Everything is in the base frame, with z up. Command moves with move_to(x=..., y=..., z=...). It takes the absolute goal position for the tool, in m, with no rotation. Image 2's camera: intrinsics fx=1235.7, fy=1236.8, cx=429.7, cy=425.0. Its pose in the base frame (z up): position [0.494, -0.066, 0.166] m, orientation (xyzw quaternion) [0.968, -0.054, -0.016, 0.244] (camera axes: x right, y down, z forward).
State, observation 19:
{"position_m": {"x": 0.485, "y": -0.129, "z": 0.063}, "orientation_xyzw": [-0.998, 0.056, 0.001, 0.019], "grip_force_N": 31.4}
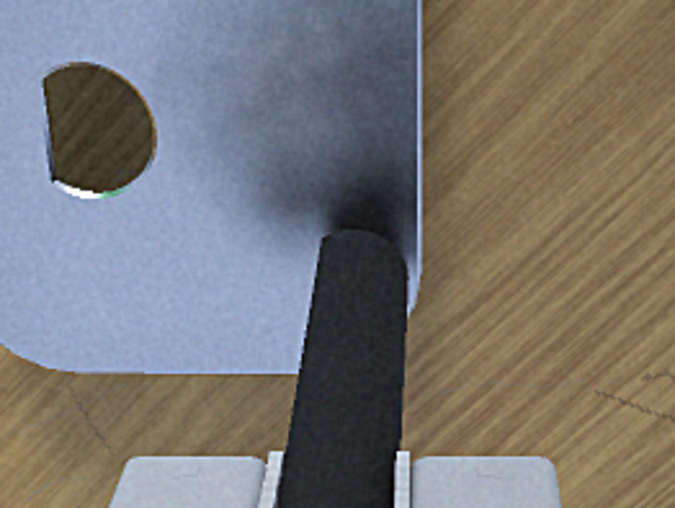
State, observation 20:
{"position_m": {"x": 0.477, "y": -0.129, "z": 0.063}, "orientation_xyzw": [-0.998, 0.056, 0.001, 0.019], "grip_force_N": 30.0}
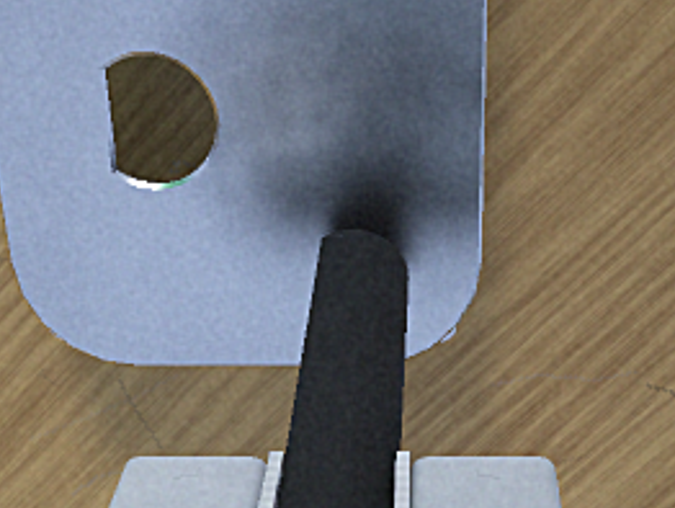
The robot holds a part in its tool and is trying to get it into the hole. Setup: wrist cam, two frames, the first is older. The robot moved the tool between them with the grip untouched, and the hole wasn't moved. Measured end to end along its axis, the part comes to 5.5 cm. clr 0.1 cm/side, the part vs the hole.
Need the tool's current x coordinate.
0.477 m
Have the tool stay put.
move_to(x=0.477, y=-0.129, z=0.063)
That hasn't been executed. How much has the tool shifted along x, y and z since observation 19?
{"x": -0.008, "y": 0.000, "z": 0.000}
